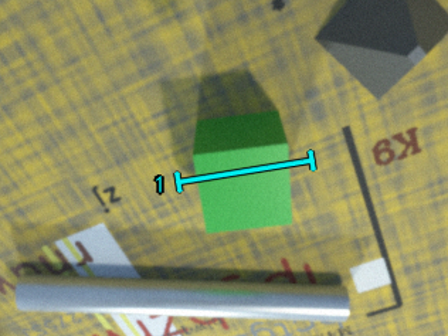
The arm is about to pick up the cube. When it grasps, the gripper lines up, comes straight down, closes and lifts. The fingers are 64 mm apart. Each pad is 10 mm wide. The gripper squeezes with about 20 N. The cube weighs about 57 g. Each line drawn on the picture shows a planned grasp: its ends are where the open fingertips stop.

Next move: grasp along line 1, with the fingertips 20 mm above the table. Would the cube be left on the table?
No.
